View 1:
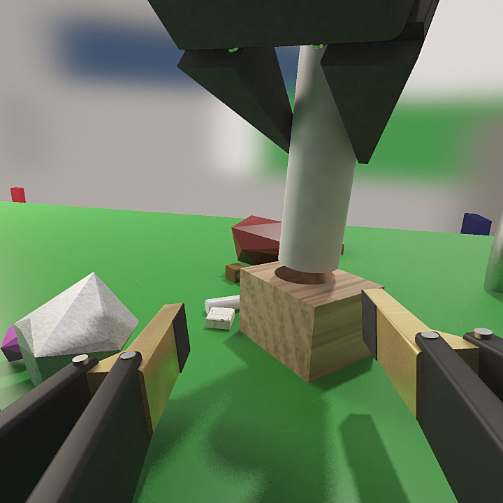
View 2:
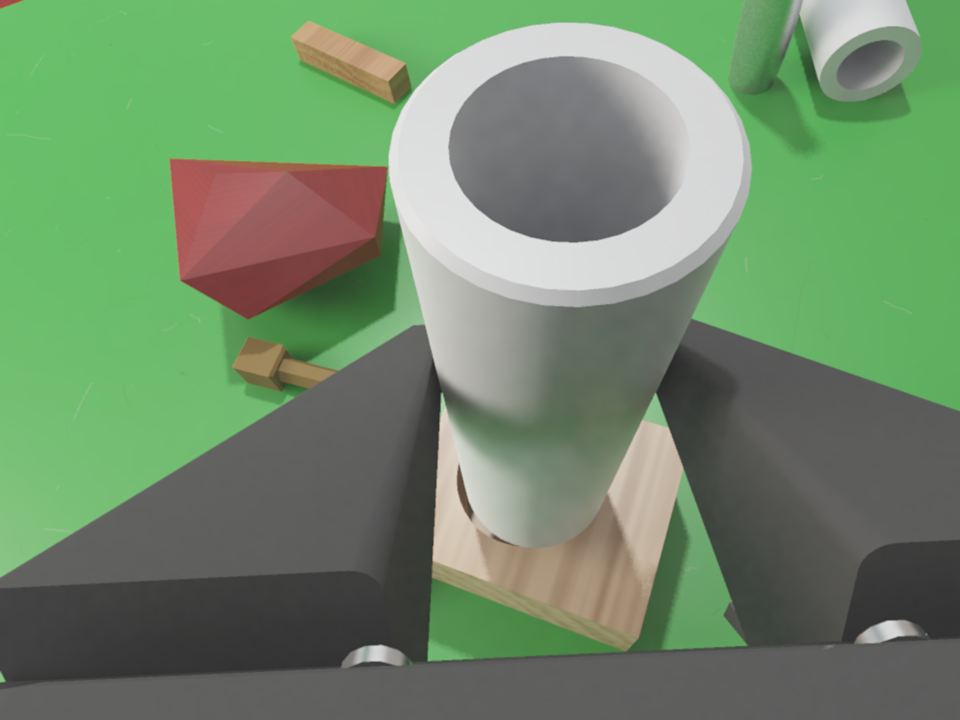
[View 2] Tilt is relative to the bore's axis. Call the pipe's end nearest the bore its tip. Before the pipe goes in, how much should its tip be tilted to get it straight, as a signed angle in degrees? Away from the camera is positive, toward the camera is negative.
-2°

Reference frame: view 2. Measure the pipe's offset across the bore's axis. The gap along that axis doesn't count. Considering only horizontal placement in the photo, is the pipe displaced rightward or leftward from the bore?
It's displaced rightward.

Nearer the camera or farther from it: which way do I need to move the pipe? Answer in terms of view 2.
Farther from it.

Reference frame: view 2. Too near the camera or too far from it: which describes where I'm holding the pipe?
Too near the camera.

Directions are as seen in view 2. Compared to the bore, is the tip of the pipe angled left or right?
Left.

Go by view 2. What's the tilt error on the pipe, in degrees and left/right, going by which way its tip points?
4° left
